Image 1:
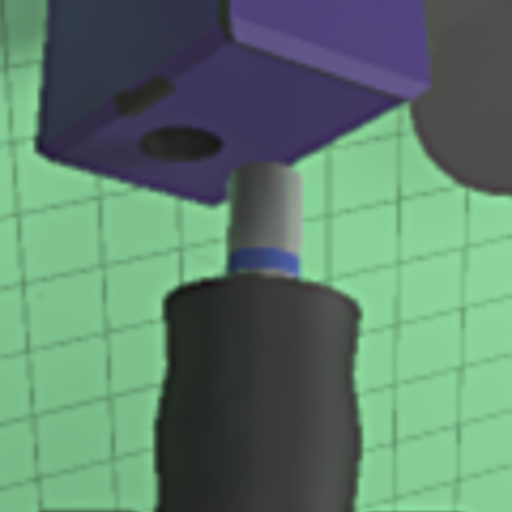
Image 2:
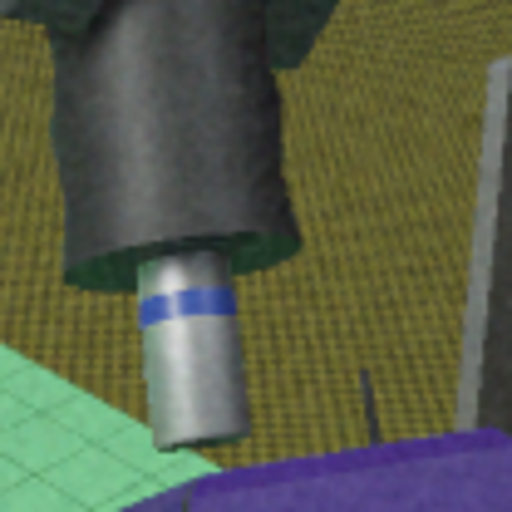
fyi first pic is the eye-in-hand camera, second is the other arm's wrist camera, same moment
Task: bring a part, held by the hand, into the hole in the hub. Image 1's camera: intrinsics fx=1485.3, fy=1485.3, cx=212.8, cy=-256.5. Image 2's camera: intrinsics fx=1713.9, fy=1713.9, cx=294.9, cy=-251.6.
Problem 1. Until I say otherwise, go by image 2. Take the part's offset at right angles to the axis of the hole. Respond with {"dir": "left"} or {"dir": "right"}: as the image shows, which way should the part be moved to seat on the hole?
{"dir": "right"}
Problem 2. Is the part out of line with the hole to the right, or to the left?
left
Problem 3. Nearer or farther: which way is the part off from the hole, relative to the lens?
Nearer
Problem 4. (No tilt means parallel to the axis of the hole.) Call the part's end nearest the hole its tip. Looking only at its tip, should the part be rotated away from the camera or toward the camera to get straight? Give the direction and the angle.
Away from the camera, 2°
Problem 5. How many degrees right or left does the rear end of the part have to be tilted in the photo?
2° left.
